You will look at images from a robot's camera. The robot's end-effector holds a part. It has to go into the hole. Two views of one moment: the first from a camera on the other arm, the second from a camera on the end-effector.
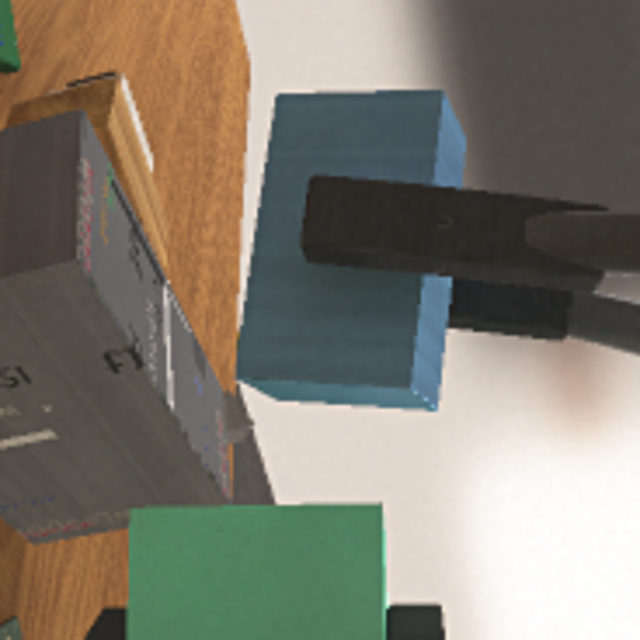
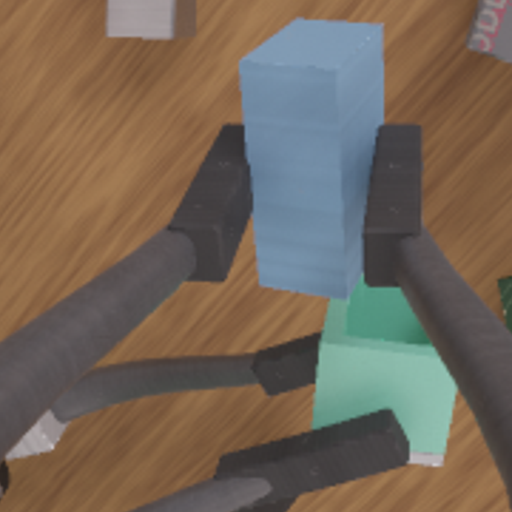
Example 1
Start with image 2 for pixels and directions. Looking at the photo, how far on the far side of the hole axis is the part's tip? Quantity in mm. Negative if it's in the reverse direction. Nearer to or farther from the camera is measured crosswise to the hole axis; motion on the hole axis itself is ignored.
-10
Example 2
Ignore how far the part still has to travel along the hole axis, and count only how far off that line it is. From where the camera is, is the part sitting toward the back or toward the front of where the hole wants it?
front
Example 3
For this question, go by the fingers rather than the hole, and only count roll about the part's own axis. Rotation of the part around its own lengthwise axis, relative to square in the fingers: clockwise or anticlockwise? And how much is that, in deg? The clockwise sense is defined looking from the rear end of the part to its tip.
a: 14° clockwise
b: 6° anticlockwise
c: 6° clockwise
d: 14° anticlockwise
a
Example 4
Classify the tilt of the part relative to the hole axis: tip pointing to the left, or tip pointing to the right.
right
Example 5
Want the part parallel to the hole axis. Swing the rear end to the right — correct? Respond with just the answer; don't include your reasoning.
yes
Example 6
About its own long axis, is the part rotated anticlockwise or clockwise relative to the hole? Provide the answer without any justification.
clockwise
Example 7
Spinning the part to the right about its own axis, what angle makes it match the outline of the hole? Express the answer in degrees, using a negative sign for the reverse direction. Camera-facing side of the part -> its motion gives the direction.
14
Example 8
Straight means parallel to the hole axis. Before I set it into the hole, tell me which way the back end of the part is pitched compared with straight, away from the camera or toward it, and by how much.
Toward the camera by 8°
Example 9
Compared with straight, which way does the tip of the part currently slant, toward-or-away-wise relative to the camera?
Away from the camera
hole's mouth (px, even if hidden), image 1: (266, 523)
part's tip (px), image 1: (338, 395)
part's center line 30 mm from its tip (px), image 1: (366, 173)
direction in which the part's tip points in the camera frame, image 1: [-0.11, 0.99, -0.06]
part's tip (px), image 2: (326, 258)
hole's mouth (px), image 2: (394, 309)
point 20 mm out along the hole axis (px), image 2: (408, 211)
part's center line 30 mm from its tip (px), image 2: (316, 93)
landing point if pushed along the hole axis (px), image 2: (318, 327)
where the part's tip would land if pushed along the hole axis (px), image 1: (339, 502)
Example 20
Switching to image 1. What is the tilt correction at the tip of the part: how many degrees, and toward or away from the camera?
9° toward the camera
